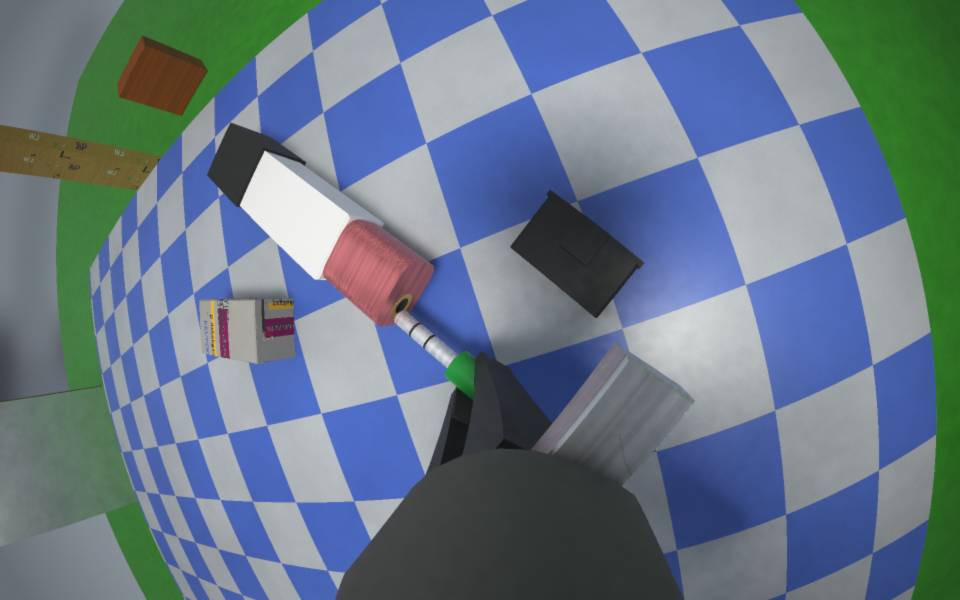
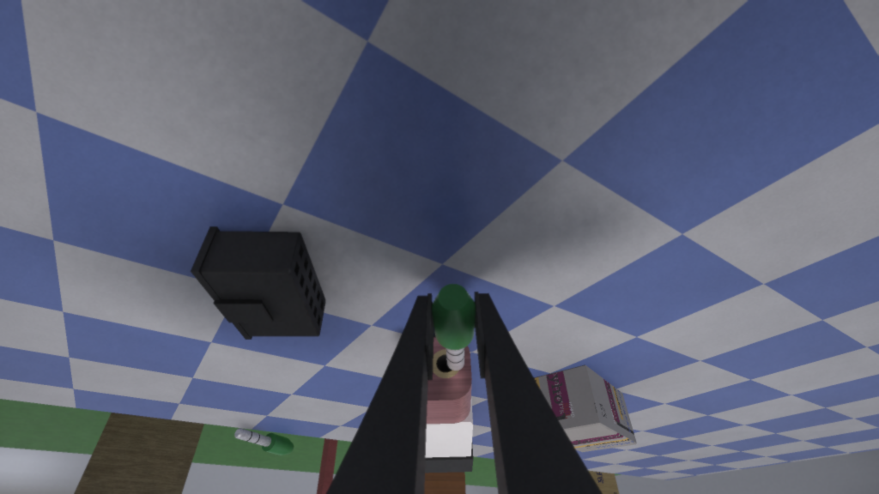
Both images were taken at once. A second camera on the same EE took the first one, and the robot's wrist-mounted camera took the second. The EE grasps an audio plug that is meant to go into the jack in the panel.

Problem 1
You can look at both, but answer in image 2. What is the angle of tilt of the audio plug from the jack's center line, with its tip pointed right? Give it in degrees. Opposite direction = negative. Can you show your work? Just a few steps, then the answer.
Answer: Tip at (455,362)
50 mm back along its center line: (453,302)
If it were straight, that would be at (452,293)
The difference has a component of 0.1 px left
At about 3.69 px/mm, that's 0.1 / 3.69 = 0.0 mm
Its back end leans asin(0.0 / 50) = 0° that way
Final answer: 0

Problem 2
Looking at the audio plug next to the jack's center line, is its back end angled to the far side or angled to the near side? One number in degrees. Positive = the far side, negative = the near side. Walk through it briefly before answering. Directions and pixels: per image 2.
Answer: If it were straight, the audio plug would be seen about 21° from end-on
It's seen about 18° from end-on
Its back end leans 21 - 18 = 3° to the near side, so its tip points to the far side
Final answer: -3

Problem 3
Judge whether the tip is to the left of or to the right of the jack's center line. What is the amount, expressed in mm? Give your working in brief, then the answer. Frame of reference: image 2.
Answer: Tip at (455,362), jack at (445,363)
Gap along the axis ≈ 1.0 mm
Pushed straight in, it lands at (455,363)
Its miss has a component of 10.1 px right
Scale that way ≈ 2.68 px/mm
Offset = 10.1 / 2.68 = 3.8 mm
Final answer: right, 3.8 mm

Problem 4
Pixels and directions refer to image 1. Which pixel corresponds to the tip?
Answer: (398,315)

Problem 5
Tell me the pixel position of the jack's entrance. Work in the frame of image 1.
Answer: (401,305)

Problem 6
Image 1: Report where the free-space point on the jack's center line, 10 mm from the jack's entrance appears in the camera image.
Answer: (420,321)

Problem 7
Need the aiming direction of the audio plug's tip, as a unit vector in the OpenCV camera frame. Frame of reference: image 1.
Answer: [-0.76, -0.57, 0.32]

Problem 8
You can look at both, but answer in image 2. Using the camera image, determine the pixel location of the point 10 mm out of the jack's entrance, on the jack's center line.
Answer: (444,352)

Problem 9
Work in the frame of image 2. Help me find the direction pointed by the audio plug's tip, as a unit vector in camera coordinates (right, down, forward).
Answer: [0.05, 0.56, 0.82]

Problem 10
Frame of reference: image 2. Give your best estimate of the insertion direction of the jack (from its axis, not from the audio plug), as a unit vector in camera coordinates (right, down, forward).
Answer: [0.05, 0.61, 0.79]

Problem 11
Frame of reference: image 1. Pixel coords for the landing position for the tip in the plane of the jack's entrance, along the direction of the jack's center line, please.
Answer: (396,313)

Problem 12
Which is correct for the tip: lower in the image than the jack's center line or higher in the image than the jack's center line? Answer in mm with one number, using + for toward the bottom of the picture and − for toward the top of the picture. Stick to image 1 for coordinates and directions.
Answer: 3.6

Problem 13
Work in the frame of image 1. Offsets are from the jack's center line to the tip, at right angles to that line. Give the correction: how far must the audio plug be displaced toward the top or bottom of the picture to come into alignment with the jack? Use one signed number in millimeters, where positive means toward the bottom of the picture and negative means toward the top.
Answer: -3.6 mm
